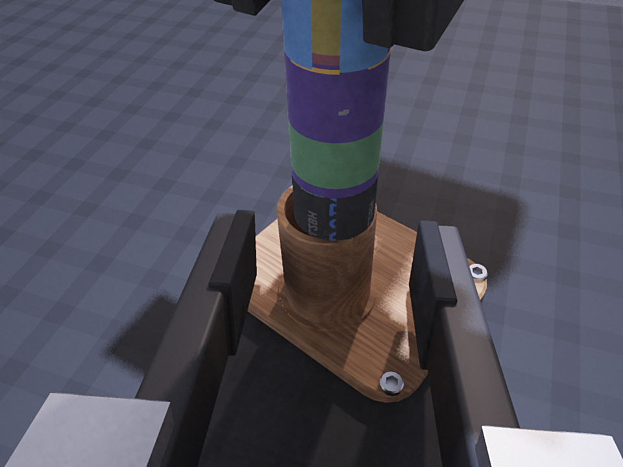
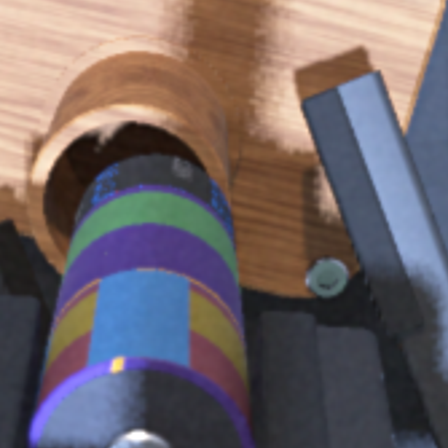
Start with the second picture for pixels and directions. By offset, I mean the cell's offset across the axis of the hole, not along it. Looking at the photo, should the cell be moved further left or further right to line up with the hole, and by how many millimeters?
Further left, 3.9 mm
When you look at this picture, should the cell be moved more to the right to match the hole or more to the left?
left
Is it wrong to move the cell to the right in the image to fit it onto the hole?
Yes
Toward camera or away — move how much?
2.4 mm toward the camera.
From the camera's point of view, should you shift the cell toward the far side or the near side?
The near side
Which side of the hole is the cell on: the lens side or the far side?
the far side
